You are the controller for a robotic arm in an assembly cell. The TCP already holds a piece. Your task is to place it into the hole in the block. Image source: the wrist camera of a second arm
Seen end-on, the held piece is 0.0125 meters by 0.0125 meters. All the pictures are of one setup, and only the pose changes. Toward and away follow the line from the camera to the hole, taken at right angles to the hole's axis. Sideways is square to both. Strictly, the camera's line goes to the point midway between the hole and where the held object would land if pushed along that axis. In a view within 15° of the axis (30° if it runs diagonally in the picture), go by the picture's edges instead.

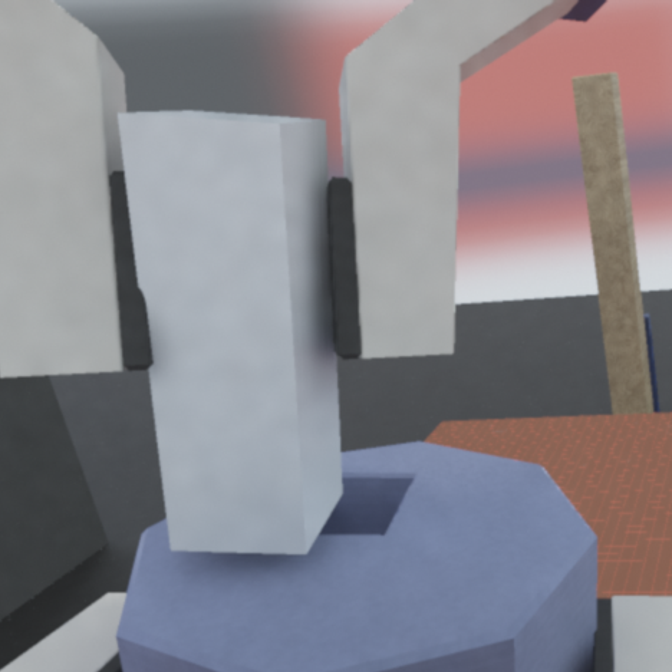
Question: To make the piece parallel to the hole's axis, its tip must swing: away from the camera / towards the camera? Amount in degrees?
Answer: towards, 1°
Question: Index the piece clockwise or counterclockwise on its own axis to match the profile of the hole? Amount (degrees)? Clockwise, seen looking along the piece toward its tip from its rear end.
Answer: clockwise, 2°
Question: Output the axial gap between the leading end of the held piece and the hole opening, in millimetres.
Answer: 3 mm

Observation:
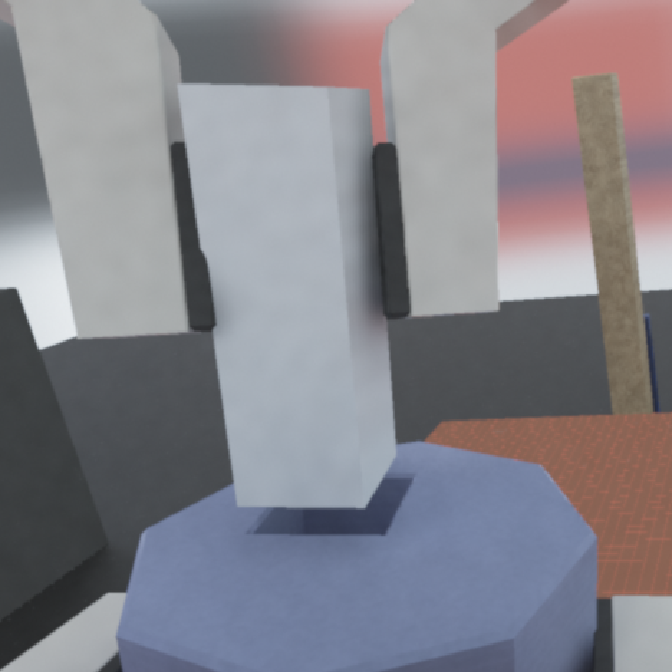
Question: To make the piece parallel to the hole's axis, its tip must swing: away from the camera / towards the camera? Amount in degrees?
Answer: 0°
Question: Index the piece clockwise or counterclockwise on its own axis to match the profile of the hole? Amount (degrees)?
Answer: 0°
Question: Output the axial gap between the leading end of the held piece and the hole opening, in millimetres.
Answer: 5 mm

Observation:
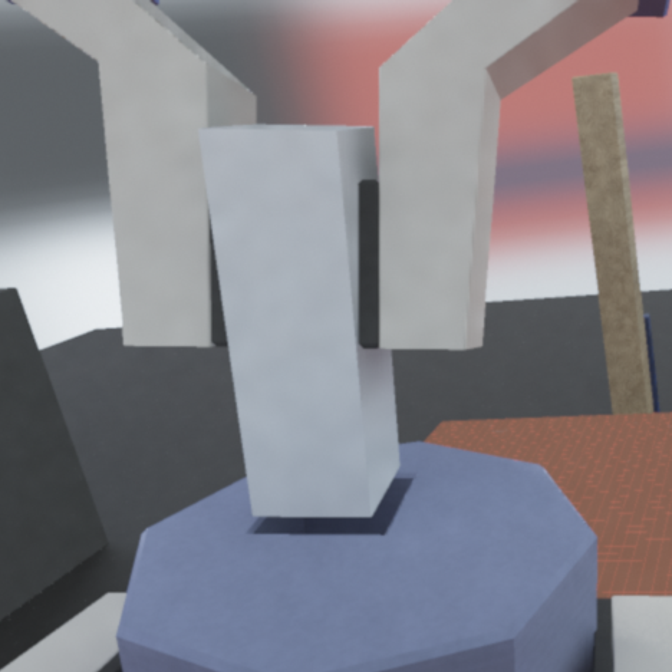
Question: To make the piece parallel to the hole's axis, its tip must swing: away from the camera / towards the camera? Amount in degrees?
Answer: 0°
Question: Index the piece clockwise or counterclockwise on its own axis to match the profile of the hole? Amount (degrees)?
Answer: 0°
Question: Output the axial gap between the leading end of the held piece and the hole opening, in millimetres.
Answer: 1 mm

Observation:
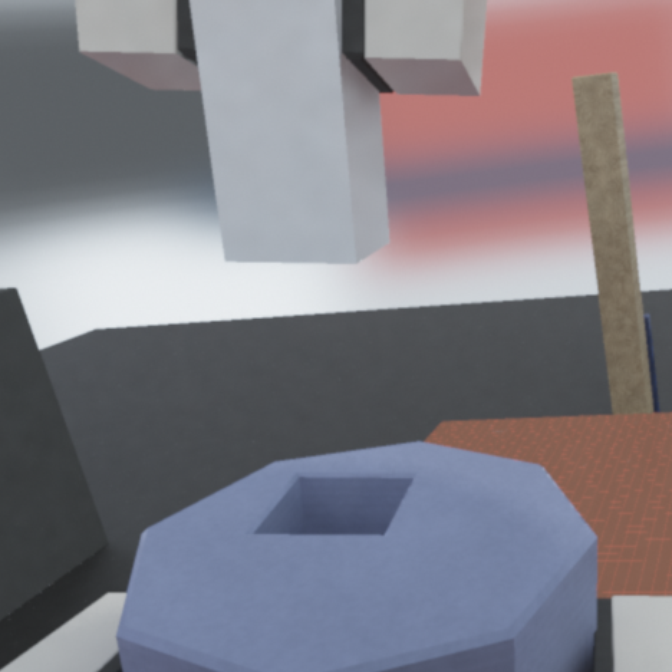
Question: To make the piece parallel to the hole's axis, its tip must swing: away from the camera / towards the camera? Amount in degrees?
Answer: 0°
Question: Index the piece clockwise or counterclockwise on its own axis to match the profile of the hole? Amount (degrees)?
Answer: 0°
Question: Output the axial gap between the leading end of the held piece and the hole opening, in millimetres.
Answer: 29 mm

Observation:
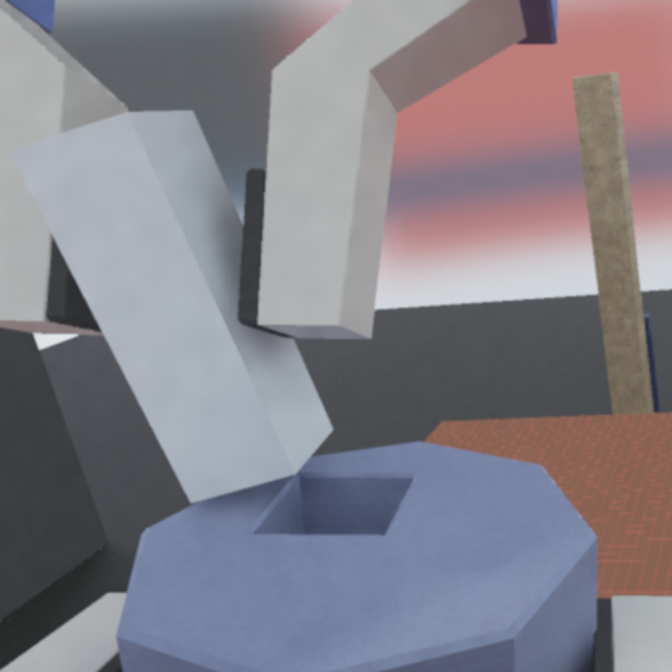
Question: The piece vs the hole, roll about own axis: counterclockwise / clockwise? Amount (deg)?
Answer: clockwise, 1°
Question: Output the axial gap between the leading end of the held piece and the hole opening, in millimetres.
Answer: 3 mm

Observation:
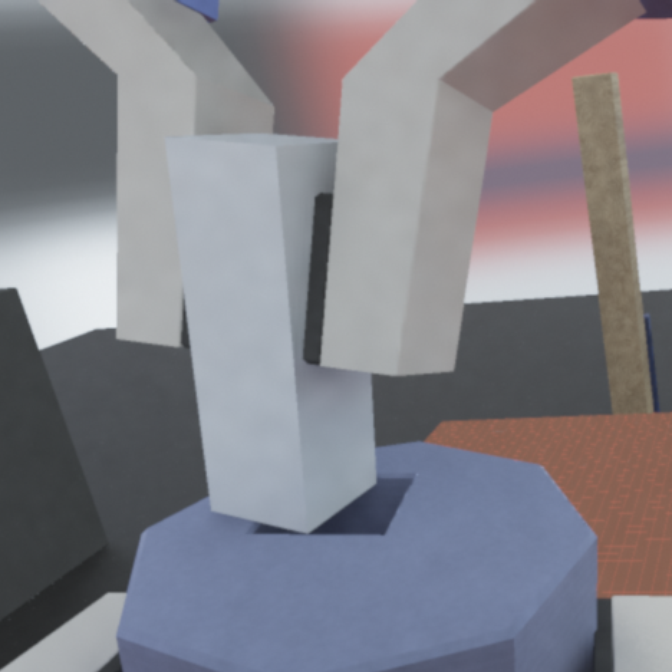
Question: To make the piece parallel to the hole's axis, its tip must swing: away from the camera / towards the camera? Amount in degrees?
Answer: towards, 1°
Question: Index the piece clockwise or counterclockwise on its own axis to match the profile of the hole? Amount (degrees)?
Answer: counterclockwise, 19°
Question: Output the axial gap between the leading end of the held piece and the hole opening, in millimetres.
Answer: 0 mm

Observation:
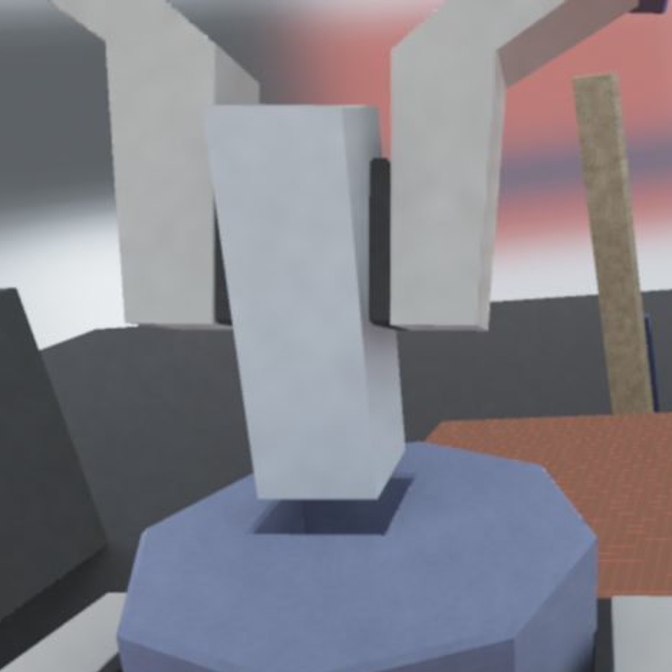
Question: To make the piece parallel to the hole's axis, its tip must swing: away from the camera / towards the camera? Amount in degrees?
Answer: 0°
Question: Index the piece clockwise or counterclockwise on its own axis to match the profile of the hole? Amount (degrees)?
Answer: 0°
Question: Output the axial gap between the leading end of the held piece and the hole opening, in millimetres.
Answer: 4 mm
